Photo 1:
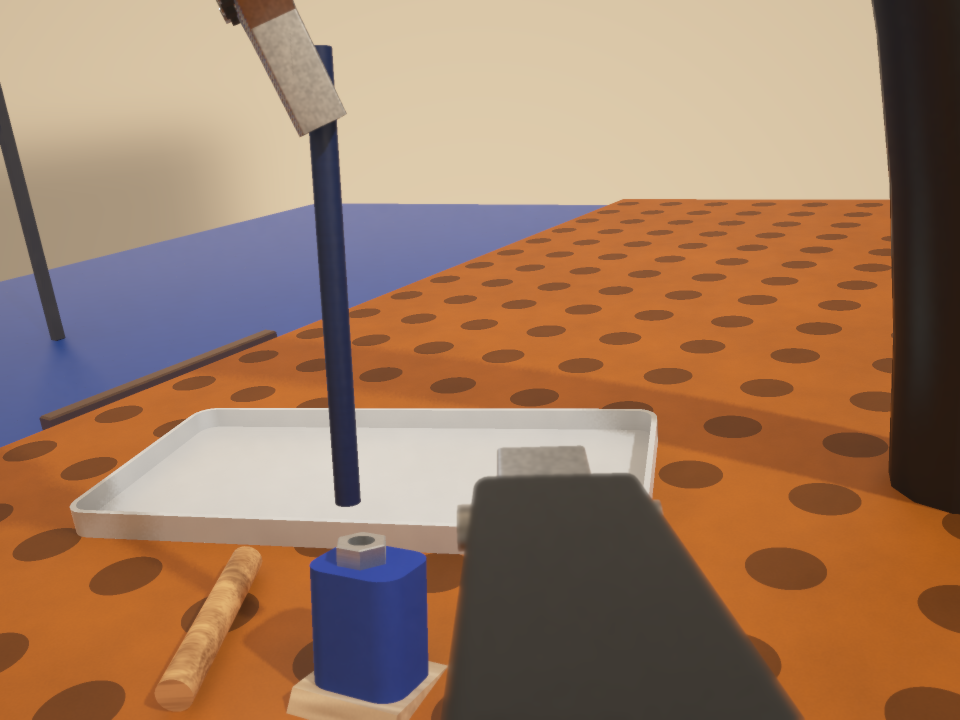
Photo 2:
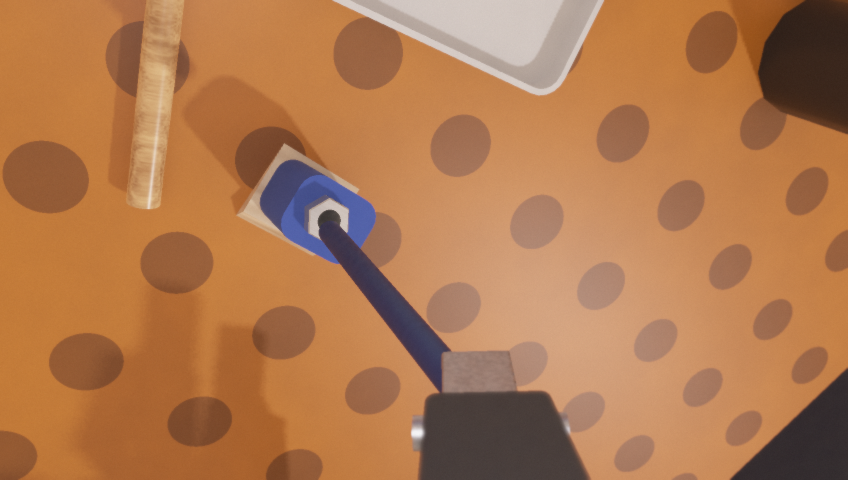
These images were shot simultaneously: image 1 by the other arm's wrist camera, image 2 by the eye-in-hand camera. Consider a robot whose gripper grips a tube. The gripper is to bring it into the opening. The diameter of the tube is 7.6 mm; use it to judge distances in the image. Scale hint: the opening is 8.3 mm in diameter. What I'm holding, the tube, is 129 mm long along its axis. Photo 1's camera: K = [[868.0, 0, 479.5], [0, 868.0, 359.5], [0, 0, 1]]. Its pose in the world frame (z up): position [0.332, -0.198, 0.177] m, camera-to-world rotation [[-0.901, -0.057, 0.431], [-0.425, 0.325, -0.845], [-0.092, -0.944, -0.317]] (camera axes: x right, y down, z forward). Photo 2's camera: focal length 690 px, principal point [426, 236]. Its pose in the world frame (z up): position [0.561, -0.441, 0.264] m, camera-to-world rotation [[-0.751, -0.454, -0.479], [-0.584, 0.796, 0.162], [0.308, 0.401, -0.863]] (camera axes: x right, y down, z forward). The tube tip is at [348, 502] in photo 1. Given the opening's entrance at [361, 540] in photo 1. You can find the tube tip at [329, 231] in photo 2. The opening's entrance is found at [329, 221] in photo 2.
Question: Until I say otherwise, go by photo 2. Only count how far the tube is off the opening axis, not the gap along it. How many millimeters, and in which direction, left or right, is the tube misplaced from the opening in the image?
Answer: 3.6 mm, left

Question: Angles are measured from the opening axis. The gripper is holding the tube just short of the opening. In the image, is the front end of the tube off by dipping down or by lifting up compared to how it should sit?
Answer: up

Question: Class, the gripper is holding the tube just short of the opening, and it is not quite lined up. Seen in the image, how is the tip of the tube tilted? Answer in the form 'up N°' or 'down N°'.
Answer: up 5°

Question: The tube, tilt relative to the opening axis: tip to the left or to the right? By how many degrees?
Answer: 2 degrees right
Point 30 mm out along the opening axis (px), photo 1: [358, 443]
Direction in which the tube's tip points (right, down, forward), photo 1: [0.03, 0.97, 0.23]
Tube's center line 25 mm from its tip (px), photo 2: [351, 258]
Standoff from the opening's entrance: 12.4 mm
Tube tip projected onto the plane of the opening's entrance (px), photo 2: [319, 223]
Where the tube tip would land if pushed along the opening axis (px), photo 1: [349, 541]

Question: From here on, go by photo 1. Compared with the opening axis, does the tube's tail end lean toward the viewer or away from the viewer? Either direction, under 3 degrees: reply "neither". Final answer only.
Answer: Toward

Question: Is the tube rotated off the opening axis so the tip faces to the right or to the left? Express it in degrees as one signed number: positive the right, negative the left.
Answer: 2

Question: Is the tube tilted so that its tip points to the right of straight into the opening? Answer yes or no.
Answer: yes
